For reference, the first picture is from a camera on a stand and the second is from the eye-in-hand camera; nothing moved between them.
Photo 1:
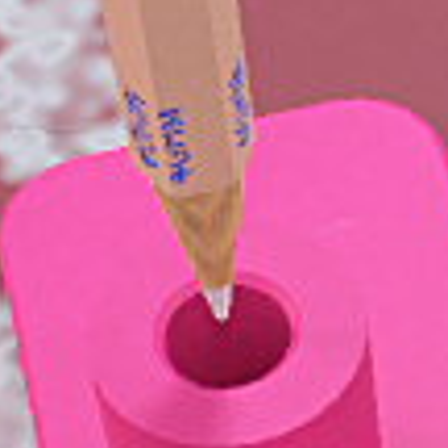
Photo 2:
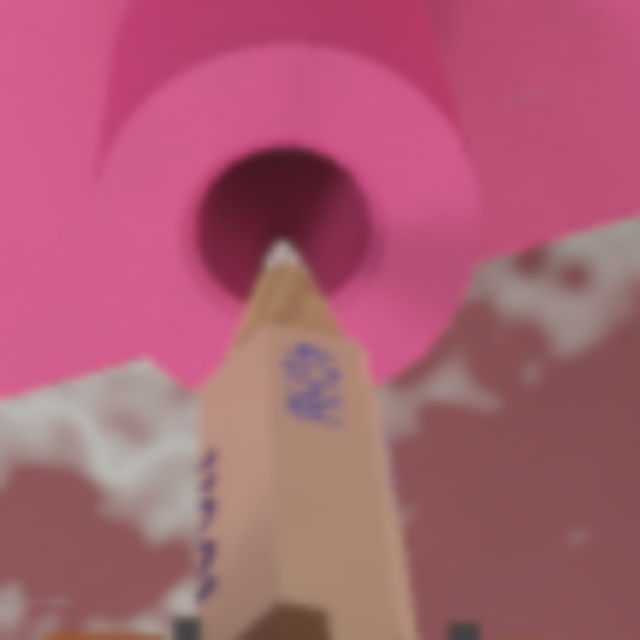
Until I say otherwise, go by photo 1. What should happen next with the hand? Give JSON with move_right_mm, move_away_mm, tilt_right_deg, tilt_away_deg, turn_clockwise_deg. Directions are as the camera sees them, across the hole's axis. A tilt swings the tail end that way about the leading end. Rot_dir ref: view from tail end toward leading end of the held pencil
{"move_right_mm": 0.2, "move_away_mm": -0.2, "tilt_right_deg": 0, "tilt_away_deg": 0, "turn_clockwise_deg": 0}
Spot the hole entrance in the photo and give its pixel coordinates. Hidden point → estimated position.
(226, 329)
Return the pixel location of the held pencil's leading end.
(221, 314)
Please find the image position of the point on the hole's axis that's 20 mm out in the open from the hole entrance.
(202, 185)
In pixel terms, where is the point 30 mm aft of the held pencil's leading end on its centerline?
(183, 89)
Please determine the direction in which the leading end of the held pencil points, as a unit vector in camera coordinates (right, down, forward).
[0.06, 0.60, 0.80]
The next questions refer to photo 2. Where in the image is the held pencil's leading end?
(282, 250)
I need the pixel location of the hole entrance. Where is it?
(283, 235)
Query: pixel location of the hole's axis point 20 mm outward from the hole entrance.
(292, 368)
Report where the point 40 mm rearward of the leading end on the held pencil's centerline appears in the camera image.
(303, 567)
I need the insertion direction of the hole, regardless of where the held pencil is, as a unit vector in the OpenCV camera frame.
[0.06, -0.50, 0.87]
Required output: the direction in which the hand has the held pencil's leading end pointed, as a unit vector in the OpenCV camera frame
[0.06, -0.50, 0.87]
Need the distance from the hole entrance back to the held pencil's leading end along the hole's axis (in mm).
2 mm
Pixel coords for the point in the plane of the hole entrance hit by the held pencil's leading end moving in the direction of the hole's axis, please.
(281, 238)
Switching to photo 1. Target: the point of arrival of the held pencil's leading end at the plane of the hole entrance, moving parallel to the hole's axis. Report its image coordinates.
(224, 328)
